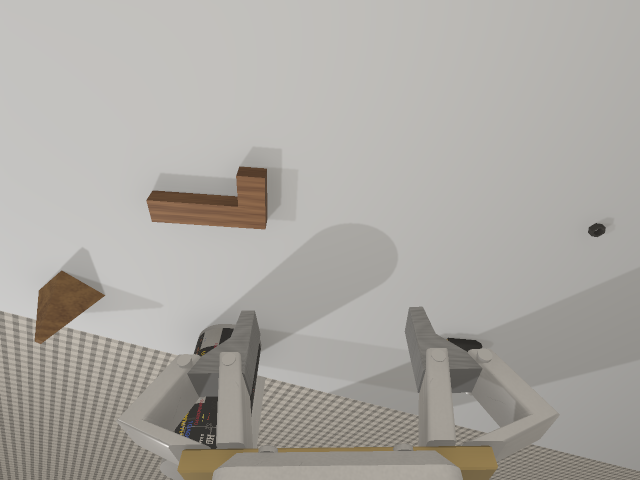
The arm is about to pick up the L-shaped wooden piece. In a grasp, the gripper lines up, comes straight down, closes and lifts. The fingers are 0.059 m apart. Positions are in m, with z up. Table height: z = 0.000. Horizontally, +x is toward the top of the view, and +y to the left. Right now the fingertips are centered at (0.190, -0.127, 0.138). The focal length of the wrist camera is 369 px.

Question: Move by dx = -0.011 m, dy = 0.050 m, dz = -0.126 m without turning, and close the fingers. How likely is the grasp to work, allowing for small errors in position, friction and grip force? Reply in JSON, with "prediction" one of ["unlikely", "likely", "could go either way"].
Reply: {"prediction": "could go either way"}
